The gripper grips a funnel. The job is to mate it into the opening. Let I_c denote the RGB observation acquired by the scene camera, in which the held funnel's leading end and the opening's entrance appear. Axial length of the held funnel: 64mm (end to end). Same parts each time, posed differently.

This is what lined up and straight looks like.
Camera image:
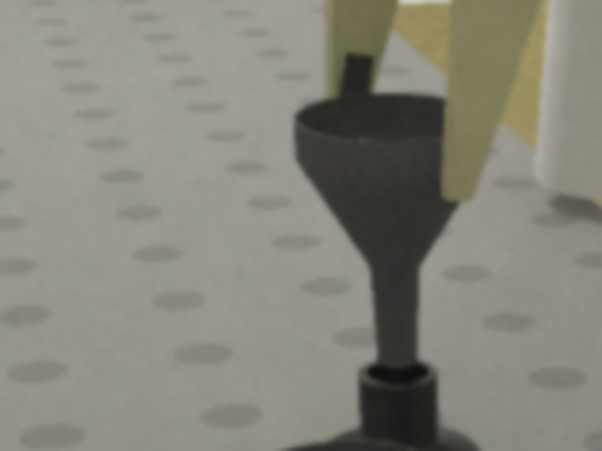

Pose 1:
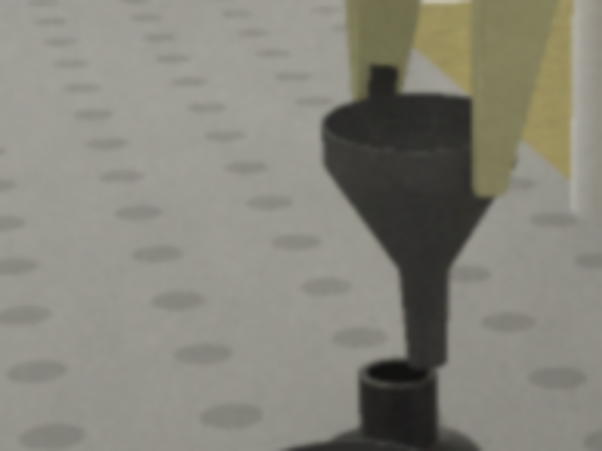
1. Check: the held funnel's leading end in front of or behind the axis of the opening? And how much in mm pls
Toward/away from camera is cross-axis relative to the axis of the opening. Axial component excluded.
In front, 1.6 mm
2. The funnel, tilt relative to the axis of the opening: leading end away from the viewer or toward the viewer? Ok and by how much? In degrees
Away, 3 degrees
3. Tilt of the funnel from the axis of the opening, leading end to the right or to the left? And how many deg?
Right, 1 degree
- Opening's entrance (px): (397, 371)
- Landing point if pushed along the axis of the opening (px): (427, 373)

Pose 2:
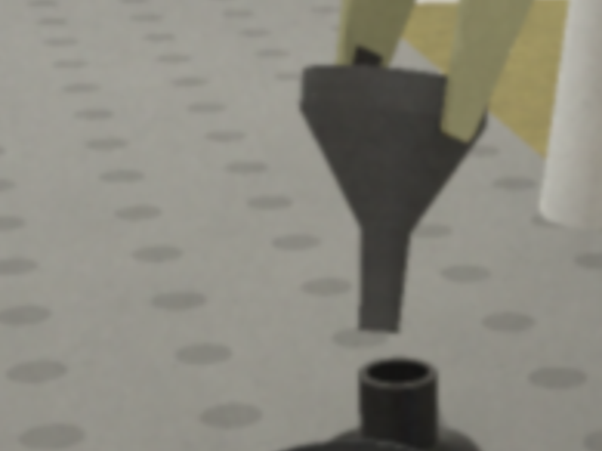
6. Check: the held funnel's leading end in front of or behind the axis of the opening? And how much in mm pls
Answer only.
In front, 0.7 mm
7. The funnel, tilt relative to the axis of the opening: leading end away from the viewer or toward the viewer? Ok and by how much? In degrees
Toward, 20 degrees
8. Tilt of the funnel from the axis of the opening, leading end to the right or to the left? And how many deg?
Left, 6 degrees
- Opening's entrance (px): (397, 371)
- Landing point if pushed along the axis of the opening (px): (380, 373)

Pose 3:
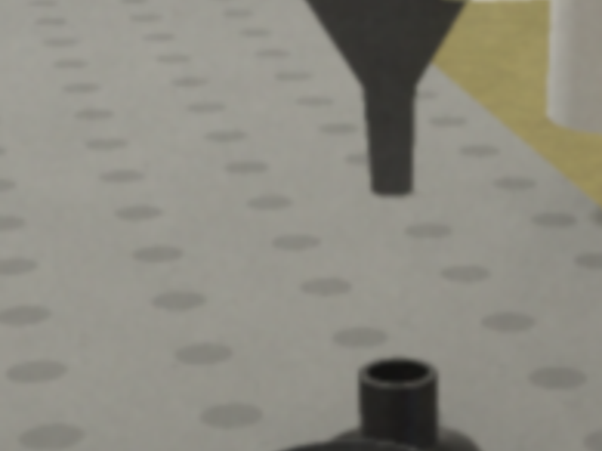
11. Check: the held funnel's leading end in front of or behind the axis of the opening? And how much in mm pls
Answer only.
In front, 1.6 mm
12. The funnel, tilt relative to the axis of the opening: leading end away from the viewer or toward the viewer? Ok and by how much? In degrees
0 degrees
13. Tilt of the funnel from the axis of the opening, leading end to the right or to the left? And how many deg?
0 degrees
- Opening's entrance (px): (397, 371)
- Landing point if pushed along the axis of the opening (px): (397, 374)

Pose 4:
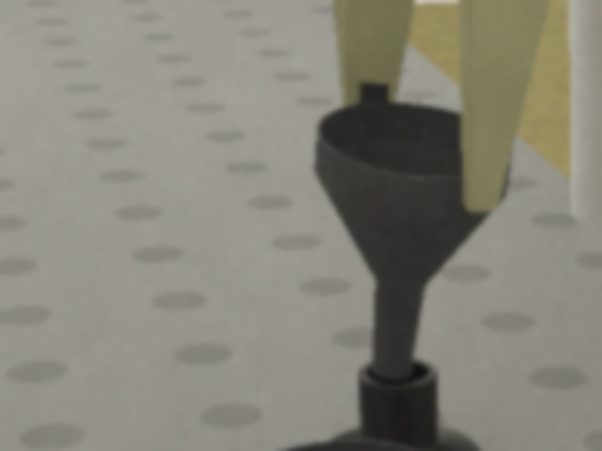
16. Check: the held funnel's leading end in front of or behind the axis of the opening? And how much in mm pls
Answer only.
In front, 1.0 mm
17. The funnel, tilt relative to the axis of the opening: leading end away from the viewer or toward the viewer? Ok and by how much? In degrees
Away, 7 degrees
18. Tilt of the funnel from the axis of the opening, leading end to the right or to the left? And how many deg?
Left, 7 degrees
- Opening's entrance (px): (397, 371)
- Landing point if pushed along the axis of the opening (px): (391, 373)

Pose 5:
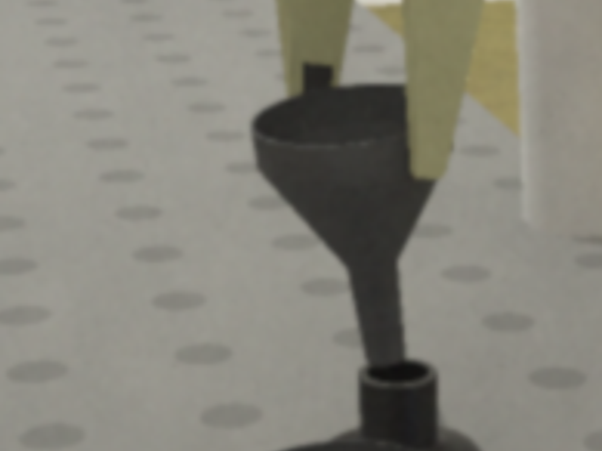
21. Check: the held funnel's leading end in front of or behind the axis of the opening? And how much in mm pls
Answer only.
In front, 8.4 mm
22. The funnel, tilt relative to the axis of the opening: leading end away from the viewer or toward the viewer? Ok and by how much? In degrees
Away, 3 degrees
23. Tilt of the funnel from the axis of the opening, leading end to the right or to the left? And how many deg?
Right, 6 degrees
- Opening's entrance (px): (397, 371)
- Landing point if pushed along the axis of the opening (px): (386, 384)

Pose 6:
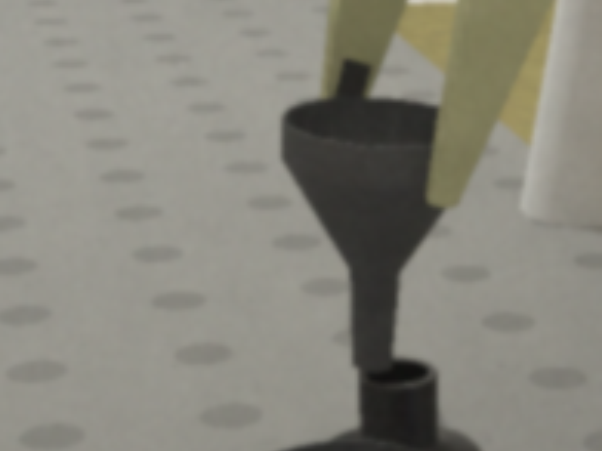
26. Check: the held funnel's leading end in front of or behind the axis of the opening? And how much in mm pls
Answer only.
In front, 0.4 mm
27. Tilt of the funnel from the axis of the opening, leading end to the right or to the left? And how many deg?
Left, 3 degrees
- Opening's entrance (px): (397, 371)
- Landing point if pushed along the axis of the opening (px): (372, 372)

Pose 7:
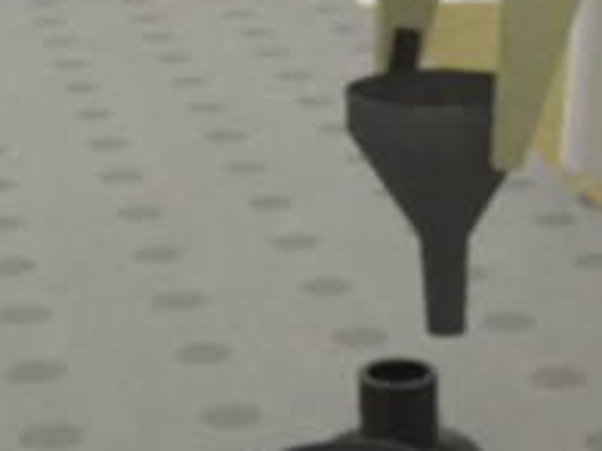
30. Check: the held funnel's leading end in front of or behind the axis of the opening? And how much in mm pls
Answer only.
Behind, 8.7 mm
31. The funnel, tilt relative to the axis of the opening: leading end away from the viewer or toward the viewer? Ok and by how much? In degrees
Toward, 2 degrees
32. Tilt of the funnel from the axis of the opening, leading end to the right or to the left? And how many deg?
Right, 1 degree
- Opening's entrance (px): (397, 371)
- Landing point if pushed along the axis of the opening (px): (446, 358)
